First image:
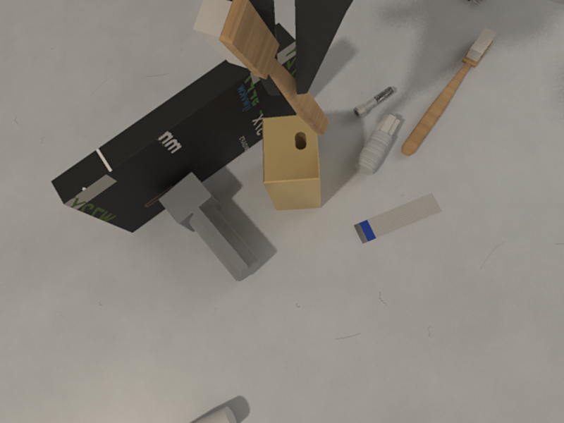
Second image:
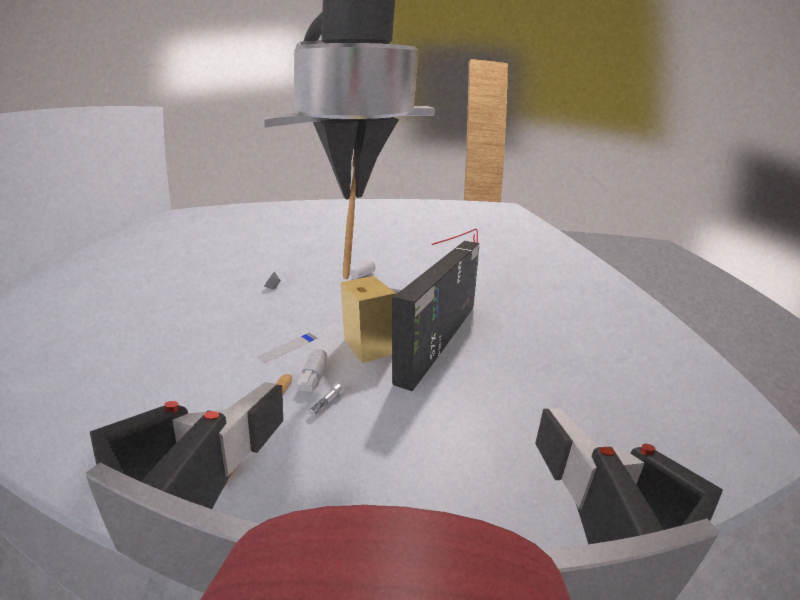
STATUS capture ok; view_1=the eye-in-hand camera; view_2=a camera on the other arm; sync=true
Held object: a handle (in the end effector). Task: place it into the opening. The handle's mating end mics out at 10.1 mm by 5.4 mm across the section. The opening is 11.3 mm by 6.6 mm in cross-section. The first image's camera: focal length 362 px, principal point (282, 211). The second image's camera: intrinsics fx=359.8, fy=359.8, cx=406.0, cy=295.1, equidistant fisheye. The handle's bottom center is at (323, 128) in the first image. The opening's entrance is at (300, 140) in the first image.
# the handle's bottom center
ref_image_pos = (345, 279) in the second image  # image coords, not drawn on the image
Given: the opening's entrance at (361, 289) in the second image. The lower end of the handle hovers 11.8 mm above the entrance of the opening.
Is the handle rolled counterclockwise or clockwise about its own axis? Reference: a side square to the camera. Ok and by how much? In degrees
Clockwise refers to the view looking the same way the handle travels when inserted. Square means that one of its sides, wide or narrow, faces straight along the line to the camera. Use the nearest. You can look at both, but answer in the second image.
Can't tell exactly from this view: probably between 32° clockwise and 5° counterclockwise. I'd look again from closer, or from another side.

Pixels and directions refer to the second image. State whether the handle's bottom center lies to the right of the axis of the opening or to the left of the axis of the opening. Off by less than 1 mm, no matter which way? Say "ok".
left

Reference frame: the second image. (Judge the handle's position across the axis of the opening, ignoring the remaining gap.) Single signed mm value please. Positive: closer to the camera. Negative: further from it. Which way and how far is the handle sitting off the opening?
5.2

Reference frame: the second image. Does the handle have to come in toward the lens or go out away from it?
out

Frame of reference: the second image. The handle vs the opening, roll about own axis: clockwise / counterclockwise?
clockwise

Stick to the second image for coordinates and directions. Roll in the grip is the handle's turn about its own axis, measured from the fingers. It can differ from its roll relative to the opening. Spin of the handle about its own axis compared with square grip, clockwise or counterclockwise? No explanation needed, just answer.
clockwise

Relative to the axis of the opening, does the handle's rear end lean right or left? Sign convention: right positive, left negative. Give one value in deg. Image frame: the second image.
7

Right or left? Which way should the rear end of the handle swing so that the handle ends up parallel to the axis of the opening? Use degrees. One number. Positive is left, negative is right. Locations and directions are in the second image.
7

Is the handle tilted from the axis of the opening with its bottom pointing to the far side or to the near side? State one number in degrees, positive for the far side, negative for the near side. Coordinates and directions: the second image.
-17
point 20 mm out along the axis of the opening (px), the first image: (298, 123)
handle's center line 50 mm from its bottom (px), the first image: (299, 99)
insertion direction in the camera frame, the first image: [0.11, 0.27, 0.96]
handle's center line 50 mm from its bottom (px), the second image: (350, 215)
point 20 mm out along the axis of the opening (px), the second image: (360, 266)
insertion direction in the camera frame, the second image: [-0.02, 0.91, 0.42]
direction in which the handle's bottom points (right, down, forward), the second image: [-0.08, 0.99, 0.12]
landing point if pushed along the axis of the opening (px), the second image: (346, 293)
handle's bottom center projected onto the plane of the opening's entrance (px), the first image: (323, 138)

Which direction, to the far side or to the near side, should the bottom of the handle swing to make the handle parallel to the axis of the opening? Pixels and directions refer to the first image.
near side
